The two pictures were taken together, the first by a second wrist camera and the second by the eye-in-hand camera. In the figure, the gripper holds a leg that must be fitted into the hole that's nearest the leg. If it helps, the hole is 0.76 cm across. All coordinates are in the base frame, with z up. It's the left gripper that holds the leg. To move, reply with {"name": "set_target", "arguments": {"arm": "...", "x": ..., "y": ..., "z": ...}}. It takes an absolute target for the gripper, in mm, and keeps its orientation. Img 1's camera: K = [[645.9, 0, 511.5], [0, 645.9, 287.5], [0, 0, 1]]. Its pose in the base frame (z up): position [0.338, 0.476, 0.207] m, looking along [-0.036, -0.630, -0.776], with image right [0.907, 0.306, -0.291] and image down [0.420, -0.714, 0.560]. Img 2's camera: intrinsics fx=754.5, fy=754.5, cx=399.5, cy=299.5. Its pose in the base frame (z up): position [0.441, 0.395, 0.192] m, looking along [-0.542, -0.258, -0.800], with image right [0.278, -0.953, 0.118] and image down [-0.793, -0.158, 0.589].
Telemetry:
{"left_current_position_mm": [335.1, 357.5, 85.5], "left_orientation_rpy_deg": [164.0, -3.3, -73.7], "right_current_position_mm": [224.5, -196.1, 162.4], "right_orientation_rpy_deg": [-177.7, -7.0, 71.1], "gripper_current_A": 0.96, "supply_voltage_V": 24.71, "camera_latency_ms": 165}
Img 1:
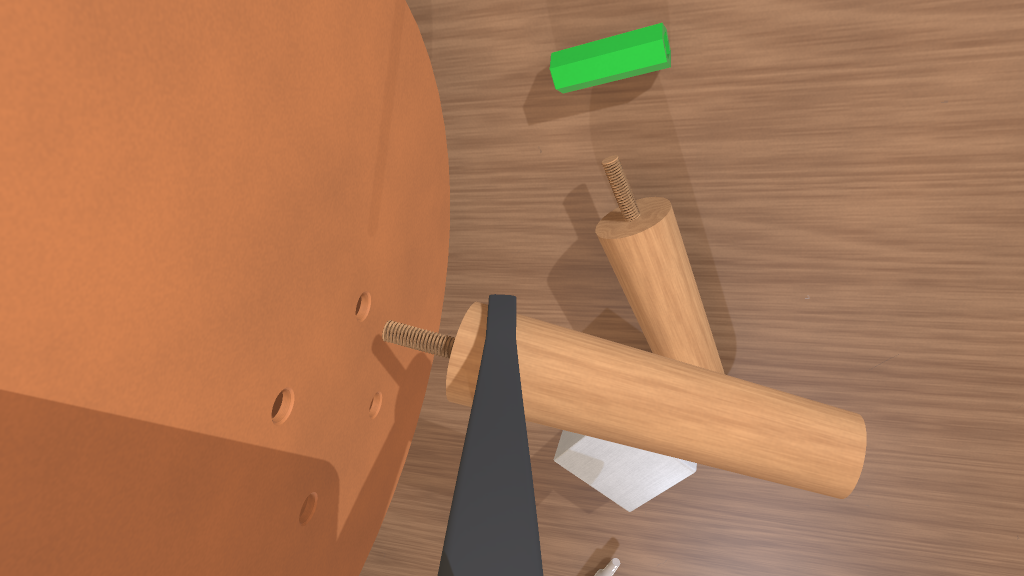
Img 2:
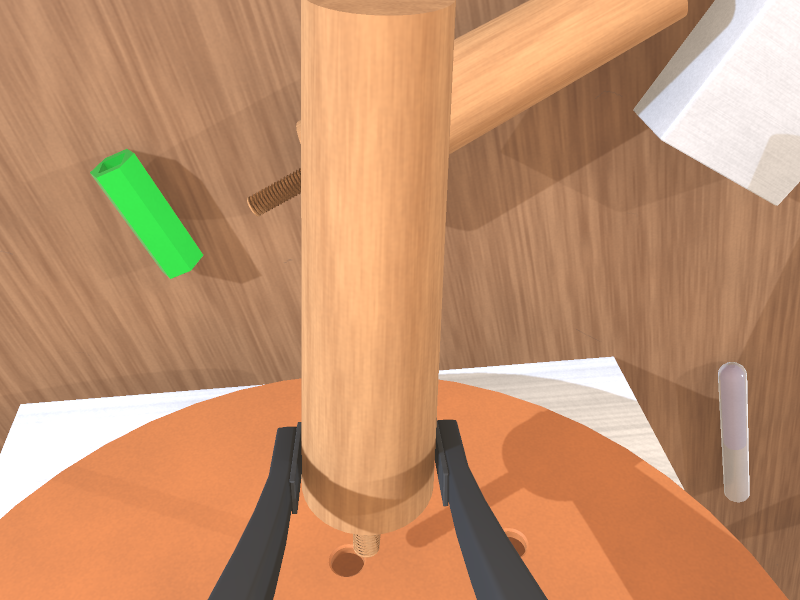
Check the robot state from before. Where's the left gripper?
[335.1, 357.5, 85.5]
